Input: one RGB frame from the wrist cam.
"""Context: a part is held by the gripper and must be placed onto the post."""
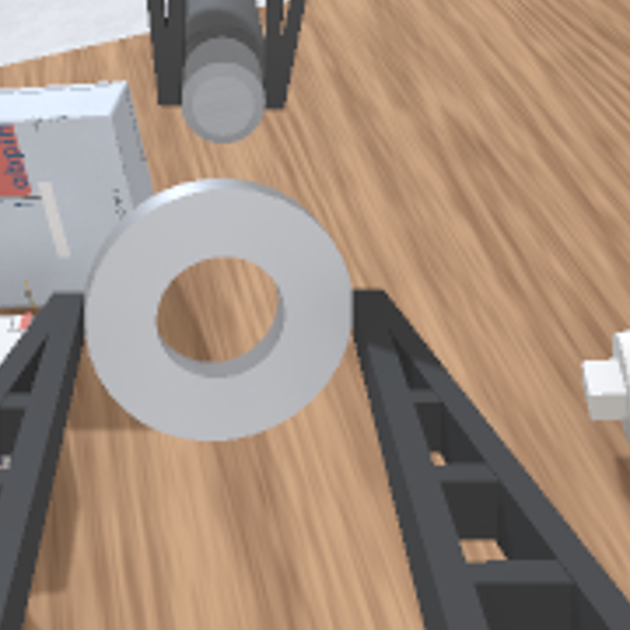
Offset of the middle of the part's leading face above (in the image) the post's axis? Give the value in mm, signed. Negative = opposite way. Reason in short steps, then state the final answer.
Leading end at (215, 303), post at (223, 106)
Gap along the axis ≈ 68.6 mm
Pushed straight on, it lands at (214, 151)
Its miss has a component of 45.3 px toward the bottom of the picture
Scale that way ≈ 5.61 px/mm
Offset = 45.3 / 5.61 = 8.1 mm
Final answer: -8.1

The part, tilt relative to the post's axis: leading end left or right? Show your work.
Leading end at (215, 303)
10 mm back along its center line: (228, 336)
If it were straight, that would be at (215, 337)
The difference has a component of 12.9 px right
At about 8.64 px/mm, that's 12.9 / 8.64 = 1.5 mm
Its back end leans asin(1.5 / 10) = 9° that way, so its leading end points left
Final answer: Left
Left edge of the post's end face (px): (192, 106)
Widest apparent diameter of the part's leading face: 264 px
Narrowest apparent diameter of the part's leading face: 241 px
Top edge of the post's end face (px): (223, 76)
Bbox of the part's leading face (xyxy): [84, 178, 343, 423]
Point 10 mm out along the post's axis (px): (223, 120)
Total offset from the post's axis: 8.2 mm
